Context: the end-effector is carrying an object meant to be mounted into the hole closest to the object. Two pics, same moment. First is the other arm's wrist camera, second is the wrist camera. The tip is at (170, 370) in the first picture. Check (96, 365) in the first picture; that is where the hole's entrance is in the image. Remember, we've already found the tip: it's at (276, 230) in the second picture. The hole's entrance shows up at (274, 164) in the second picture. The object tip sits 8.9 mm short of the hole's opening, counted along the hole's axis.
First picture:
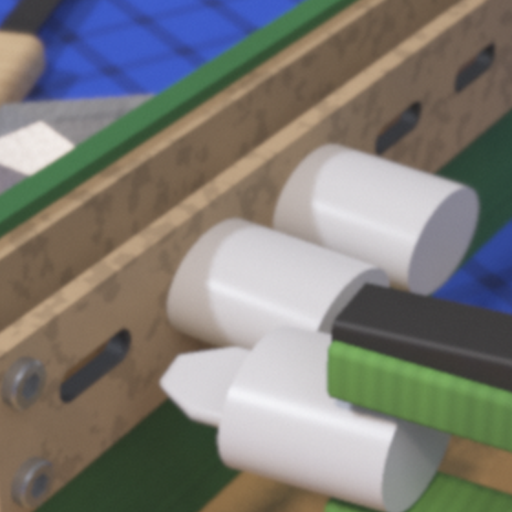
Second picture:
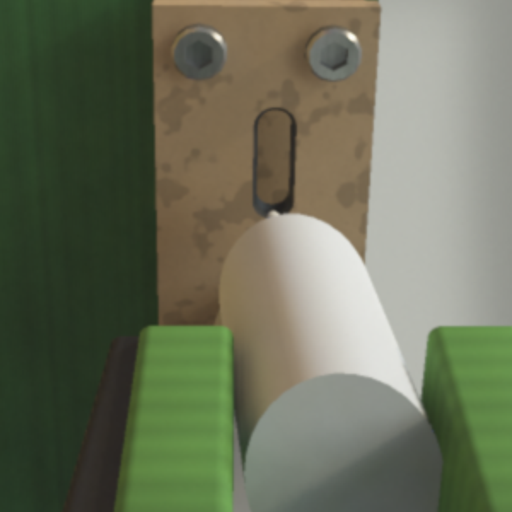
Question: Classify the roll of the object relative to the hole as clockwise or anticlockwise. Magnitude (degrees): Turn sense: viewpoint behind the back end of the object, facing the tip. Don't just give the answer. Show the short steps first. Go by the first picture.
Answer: Across its tip, its midline runs from (160, 385) to (181, 356)
Matched to the hole, that would run from (159, 381) to (182, 360)
So it's rolled about 15° anticlockwise
So: Anticlockwise, 15°
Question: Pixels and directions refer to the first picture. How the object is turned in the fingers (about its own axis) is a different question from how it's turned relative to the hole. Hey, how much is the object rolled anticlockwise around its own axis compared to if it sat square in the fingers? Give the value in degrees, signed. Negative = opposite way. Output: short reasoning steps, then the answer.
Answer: Across its tip, its midline runs from (160, 385) to (181, 356)
Square in the fingers, that would run from (159, 381) to (182, 360)
So it's rolled about 14° anticlockwise
So: 14
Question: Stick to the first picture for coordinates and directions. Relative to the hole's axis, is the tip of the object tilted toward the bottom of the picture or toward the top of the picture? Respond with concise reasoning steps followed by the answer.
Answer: Tip at (170, 370)
30 mm back along its center line: (369, 424)
If it were straight, that would be at (365, 448)
The difference has a component of 24.1 px toward the top of the picture
At about 8.01 px/mm, that's 24.1 / 8.01 = 3.0 mm
Its back end leans asin(3.0 / 30) = 6° that way, so its tip points toward the bottom of the picture
So: Down
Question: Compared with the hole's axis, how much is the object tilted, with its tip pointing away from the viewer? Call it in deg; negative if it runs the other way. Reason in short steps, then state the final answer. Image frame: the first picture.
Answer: Tip at (170, 370)
30 mm back along its center line: (369, 424)
If it were straight, that would be at (365, 448)
The difference has a component of 4.1 px toward the viewer
At about 3.13 px/mm, that's 4.1 / 3.13 = 1.3 mm
Its back end leans asin(1.3 / 30) = 2° that way, so its tip points away from the viewer
So: 2
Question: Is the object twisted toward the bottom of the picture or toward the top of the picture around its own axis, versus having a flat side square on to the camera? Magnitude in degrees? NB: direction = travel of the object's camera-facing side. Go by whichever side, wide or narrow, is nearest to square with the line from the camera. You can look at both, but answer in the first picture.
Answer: Up, 36°
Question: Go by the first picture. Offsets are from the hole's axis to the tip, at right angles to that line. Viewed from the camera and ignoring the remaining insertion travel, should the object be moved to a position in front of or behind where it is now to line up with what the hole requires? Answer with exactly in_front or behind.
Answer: in_front
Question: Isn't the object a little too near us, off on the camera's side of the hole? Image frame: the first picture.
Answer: No
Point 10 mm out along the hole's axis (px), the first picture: (157, 390)
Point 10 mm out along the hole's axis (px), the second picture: (277, 201)
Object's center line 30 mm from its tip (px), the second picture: (327, 413)
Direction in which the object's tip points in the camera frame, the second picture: [-0.10, -0.35, 0.93]
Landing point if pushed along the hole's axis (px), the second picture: (273, 195)
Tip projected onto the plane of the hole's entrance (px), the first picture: (116, 349)
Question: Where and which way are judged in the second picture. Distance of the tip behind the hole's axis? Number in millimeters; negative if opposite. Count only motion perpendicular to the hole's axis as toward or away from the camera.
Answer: 4.3
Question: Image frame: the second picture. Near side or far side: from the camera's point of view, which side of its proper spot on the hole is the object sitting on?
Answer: Far side
